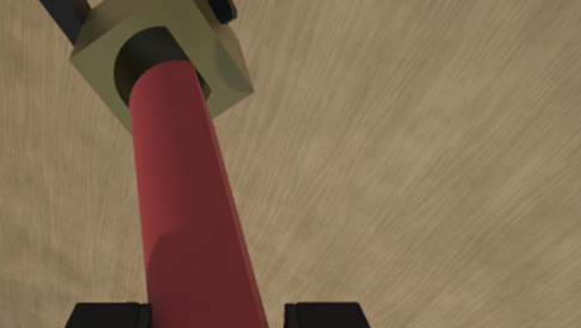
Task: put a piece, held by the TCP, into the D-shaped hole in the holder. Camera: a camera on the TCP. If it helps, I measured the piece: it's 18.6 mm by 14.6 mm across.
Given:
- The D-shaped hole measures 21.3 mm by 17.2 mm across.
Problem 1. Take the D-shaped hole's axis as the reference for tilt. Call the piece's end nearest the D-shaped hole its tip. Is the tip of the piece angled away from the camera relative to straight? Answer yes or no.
no
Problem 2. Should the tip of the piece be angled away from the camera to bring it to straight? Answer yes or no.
yes
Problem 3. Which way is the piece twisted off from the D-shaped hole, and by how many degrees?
Clockwise, 17°
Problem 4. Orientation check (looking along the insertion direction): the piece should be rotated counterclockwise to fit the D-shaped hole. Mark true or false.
True
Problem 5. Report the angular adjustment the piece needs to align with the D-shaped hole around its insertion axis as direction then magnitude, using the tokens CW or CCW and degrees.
CCW 17
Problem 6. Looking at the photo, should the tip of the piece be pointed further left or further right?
It should be pointed further right.
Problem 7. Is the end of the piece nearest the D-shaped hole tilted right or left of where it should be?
left
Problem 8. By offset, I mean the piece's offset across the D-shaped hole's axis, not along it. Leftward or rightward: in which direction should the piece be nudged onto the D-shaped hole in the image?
Leftward
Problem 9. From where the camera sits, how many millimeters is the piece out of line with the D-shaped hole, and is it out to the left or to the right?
2.7 mm, to the right
